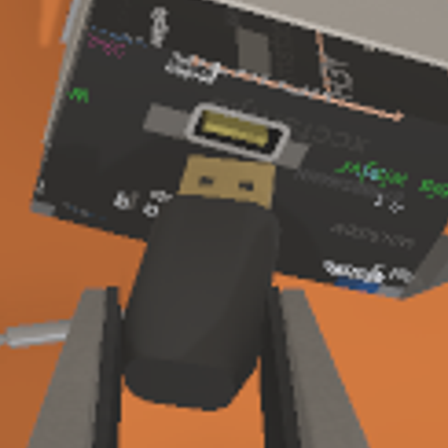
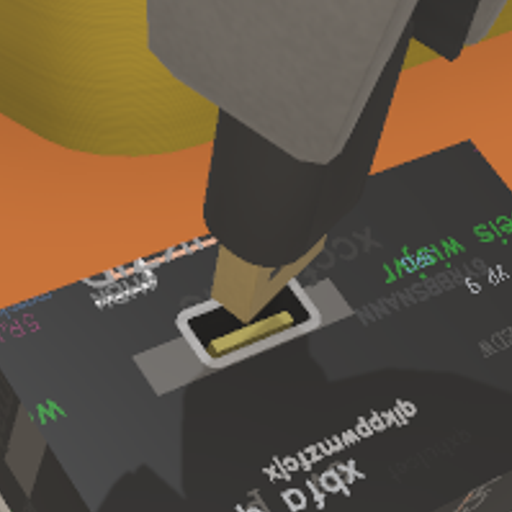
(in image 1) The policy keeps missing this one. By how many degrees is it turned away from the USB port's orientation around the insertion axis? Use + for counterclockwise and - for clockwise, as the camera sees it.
18°
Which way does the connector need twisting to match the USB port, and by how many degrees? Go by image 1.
Clockwise, 18°
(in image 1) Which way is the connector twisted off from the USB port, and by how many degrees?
Counterclockwise, 18°
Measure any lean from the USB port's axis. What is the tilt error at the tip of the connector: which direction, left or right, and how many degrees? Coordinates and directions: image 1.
Right, 8°
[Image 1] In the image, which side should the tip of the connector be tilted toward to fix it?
Left
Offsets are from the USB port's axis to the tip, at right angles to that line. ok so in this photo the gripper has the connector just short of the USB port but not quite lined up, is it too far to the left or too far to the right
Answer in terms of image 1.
too far to the left
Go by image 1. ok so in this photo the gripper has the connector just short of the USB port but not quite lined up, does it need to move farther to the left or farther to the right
farther to the right
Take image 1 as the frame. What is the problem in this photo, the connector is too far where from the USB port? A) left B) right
A
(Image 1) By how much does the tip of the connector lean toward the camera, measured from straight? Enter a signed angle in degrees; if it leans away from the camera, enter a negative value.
-4°
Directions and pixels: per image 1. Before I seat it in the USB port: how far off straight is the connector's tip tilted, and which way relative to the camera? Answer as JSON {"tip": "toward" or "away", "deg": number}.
{"tip": "away", "deg": 4}
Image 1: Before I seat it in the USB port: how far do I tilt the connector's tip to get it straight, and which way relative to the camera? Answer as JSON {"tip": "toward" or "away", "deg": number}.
{"tip": "toward", "deg": 4}
